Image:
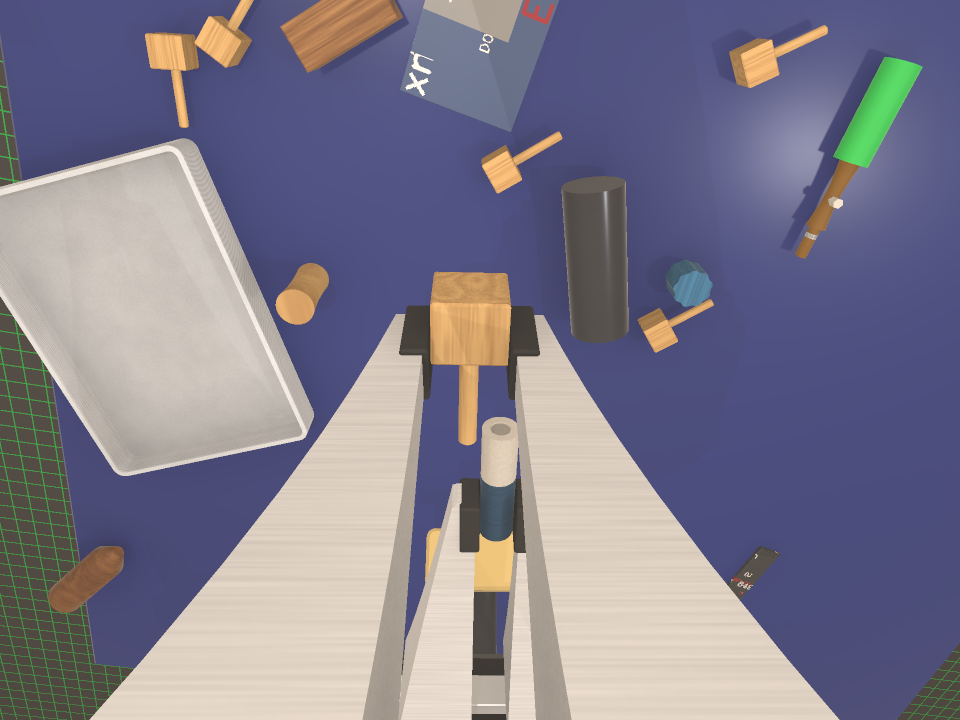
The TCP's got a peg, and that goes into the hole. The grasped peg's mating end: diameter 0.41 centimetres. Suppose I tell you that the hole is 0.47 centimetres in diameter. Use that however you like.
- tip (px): (467, 441)
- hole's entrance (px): (500, 428)
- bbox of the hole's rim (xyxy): [491, 422, 510, 434]
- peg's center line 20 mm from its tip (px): (469, 365)
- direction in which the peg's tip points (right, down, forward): [-0.03, 0.85, 0.52]
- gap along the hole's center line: 6 mm
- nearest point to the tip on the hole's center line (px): (501, 407)
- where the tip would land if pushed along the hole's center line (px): (467, 462)

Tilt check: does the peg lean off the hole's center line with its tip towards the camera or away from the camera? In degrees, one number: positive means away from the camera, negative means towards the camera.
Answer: -2

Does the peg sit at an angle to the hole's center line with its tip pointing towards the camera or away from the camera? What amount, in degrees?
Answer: 2° towards

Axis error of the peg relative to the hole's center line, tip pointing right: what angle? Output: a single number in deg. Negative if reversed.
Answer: 0

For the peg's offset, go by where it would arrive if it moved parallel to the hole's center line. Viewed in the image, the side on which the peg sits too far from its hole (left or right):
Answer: Left

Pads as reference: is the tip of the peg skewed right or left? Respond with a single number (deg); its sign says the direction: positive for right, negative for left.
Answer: -1

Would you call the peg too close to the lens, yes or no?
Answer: Yes
